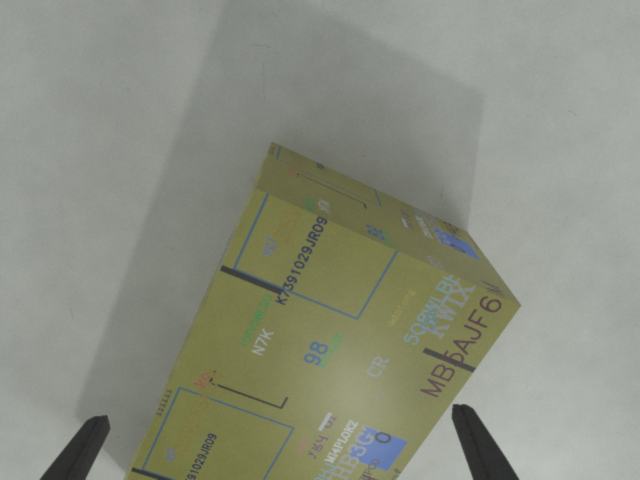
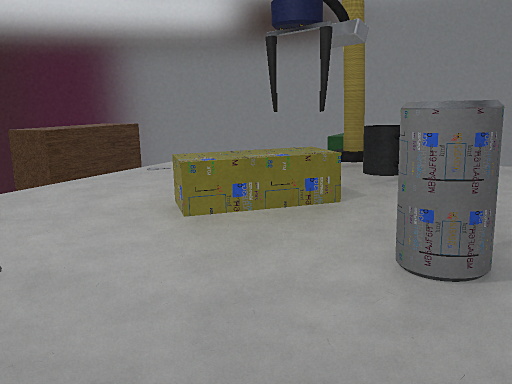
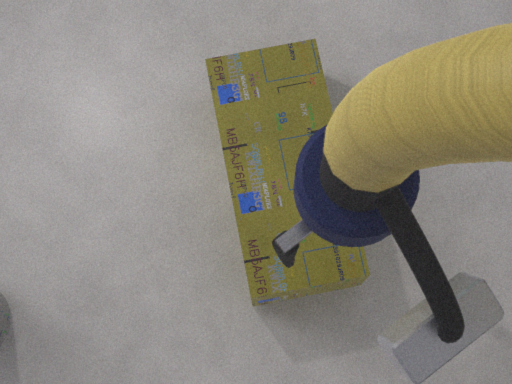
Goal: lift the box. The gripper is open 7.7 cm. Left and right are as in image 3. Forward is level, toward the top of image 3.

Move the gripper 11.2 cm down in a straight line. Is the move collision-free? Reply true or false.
false
